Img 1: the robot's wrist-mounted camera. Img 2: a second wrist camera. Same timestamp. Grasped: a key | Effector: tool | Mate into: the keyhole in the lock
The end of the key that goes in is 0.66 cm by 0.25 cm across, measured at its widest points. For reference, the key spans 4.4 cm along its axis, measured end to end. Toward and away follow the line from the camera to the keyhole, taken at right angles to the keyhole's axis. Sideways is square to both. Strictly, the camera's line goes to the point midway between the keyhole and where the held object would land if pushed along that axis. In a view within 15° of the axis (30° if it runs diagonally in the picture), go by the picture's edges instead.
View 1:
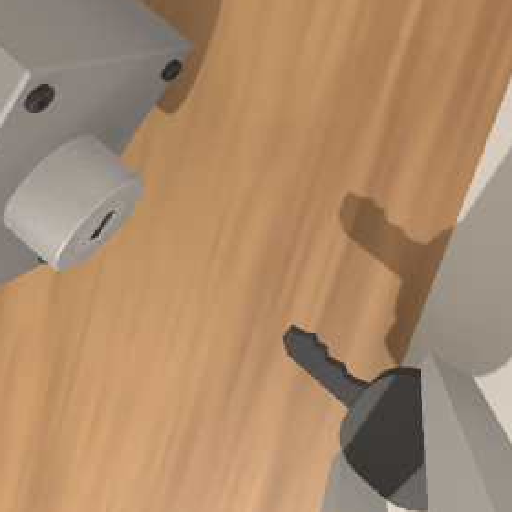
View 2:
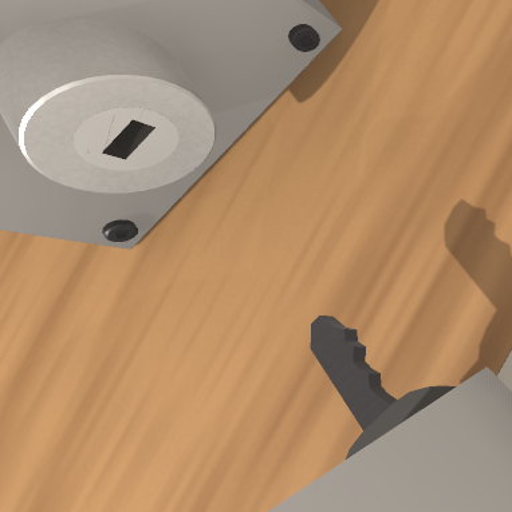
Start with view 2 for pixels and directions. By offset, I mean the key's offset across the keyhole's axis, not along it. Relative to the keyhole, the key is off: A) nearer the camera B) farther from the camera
B
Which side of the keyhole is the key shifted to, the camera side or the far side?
The far side, 5.3 mm.
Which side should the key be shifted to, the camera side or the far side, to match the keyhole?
The camera side, 5.3 mm.
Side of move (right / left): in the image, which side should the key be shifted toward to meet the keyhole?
Left
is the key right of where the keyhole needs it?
yes
